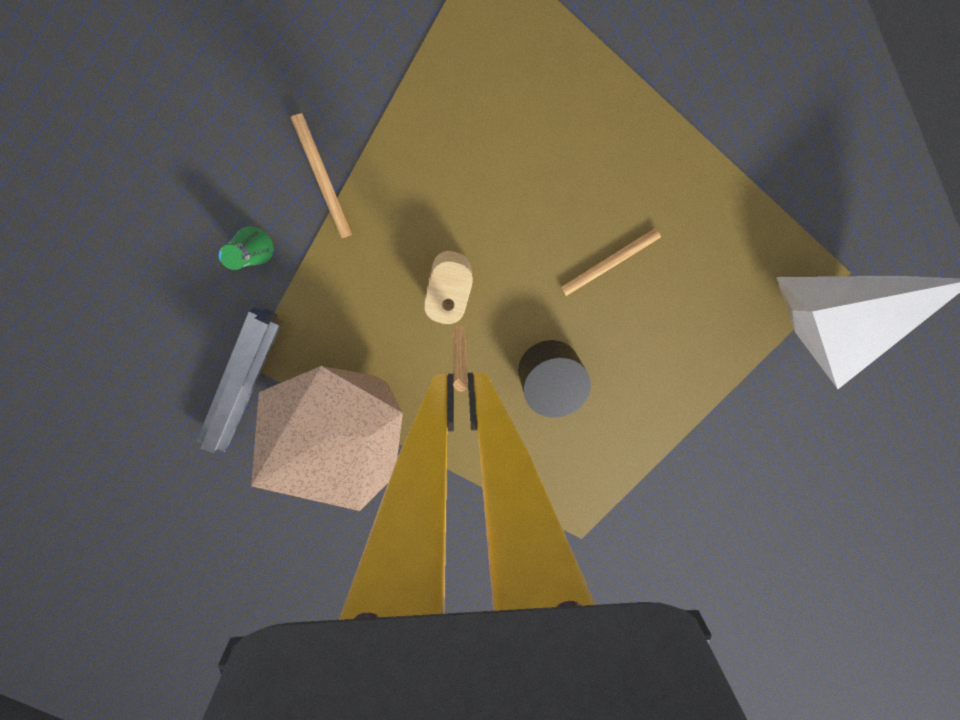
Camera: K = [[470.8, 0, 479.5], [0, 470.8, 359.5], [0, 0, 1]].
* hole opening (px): (448, 304)
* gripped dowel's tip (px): (458, 331)
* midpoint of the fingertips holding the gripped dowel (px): (460, 377)
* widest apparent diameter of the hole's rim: 13 px
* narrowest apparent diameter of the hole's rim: 12 px
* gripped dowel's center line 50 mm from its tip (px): (460, 377)
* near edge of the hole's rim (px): (448, 298)
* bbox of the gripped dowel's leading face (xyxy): [453, 325, 464, 336]
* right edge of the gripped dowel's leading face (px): (464, 331)
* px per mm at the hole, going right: 2.0
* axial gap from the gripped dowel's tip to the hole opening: 8.0 mm
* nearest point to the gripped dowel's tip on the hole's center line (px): (448, 310)
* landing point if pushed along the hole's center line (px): (458, 325)
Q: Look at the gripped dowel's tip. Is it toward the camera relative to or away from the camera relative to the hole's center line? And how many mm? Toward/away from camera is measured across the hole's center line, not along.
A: away, 10.9 mm
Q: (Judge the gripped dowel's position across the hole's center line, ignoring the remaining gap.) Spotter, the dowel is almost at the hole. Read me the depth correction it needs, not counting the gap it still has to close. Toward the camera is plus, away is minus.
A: +10.9 mm
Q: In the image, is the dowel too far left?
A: No
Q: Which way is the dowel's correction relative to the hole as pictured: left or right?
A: Left
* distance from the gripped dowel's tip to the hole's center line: 12.0 mm
